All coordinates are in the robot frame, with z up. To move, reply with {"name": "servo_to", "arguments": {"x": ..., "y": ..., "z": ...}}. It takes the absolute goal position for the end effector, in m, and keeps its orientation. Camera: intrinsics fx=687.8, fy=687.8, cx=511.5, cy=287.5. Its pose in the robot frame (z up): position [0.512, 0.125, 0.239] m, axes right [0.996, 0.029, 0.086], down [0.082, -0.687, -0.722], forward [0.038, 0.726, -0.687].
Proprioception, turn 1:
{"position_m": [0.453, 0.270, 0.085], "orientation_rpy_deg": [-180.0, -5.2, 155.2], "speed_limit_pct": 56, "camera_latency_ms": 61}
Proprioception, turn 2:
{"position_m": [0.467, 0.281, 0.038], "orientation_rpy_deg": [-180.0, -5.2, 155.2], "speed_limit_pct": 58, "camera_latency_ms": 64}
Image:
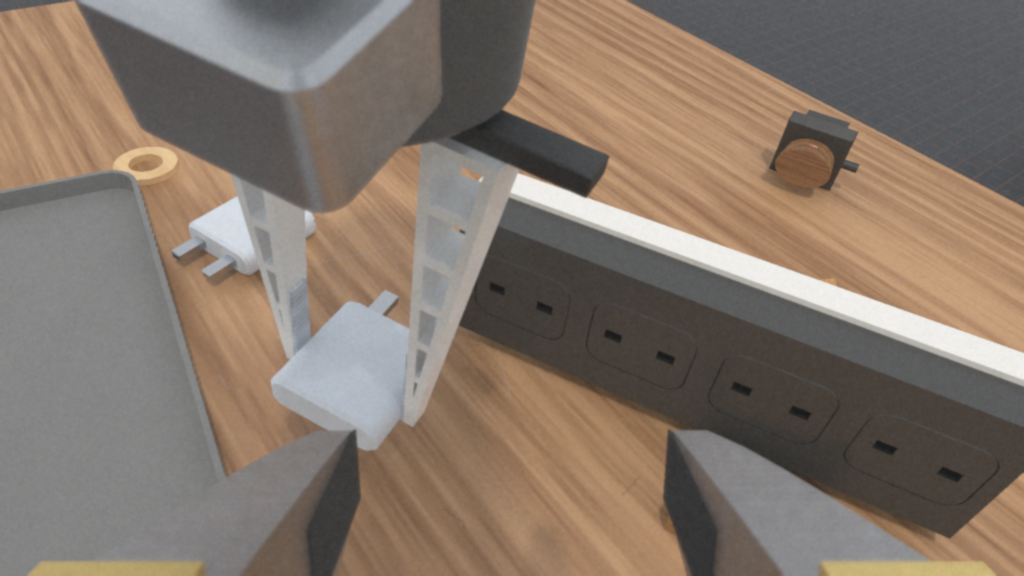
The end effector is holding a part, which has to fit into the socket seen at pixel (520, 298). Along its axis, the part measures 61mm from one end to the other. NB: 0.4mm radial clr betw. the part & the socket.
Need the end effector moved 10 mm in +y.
{"name": "servo_to", "arguments": {"x": 0.467, "y": 0.291, "z": 0.038}}

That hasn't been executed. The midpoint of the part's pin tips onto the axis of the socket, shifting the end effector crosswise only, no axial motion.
{"name": "servo_to", "arguments": {"x": 0.497, "y": 0.267, "z": 0.037}}

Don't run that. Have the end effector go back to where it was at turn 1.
{"name": "servo_to", "arguments": {"x": 0.453, "y": 0.270, "z": 0.085}}
